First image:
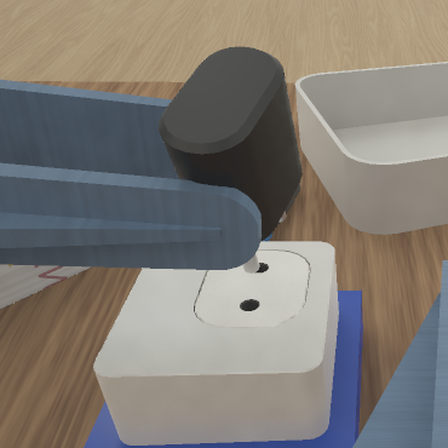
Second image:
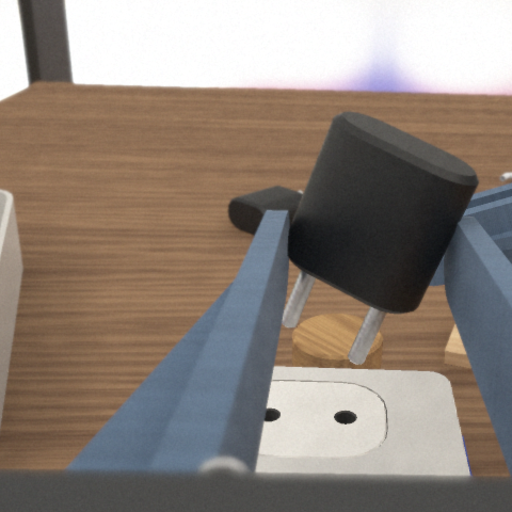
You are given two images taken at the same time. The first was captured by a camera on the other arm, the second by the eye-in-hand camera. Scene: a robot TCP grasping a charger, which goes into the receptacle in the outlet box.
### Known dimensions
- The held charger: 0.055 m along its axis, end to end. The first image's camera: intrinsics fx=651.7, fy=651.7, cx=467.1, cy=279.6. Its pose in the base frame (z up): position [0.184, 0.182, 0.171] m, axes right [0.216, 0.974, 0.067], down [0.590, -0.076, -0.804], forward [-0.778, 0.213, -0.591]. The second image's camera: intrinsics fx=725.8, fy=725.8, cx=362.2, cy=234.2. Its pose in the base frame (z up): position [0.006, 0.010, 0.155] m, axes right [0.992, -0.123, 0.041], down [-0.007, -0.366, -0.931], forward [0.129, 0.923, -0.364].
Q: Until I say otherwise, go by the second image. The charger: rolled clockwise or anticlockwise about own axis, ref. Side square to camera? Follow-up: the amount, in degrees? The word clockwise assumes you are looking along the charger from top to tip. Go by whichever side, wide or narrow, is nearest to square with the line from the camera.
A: Clockwise, 9 degrees
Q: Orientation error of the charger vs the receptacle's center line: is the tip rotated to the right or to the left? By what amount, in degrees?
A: Left, 20 degrees
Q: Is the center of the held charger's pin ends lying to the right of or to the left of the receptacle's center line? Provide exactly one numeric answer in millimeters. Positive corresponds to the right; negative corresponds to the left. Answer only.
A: 3
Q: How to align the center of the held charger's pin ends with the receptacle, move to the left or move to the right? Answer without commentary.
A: Left
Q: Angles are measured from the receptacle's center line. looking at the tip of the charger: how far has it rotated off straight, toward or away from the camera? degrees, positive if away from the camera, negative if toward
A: +2°
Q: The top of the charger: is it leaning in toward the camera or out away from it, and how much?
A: In toward the camera, 2 degrees
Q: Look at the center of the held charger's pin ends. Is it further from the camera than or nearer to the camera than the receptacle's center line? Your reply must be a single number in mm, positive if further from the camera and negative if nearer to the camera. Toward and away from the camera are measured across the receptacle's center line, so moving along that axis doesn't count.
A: 6
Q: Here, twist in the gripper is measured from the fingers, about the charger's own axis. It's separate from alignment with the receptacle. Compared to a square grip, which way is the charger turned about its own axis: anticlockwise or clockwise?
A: Clockwise
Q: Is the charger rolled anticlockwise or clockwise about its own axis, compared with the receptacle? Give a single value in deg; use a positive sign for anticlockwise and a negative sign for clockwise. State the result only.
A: -18
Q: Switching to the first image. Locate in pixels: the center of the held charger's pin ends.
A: (265, 242)
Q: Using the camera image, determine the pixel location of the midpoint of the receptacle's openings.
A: (254, 285)
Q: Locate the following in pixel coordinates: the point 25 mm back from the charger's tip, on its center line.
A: (248, 183)
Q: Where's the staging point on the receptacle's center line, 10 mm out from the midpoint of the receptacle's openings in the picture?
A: (250, 259)
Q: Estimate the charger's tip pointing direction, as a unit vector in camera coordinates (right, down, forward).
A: [-0.08, 0.56, 0.83]
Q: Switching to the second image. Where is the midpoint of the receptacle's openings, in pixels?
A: (307, 416)
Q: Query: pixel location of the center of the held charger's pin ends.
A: (321, 341)
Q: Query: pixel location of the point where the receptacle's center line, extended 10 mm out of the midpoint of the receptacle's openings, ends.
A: (307, 381)
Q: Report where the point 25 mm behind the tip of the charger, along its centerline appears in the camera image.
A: (358, 256)
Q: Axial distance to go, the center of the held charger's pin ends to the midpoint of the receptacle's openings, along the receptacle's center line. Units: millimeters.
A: 18 mm
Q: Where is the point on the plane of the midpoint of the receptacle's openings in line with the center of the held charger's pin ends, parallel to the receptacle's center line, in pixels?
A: (319, 403)
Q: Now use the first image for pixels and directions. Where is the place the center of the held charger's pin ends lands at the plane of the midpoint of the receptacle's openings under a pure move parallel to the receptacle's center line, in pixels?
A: (272, 291)
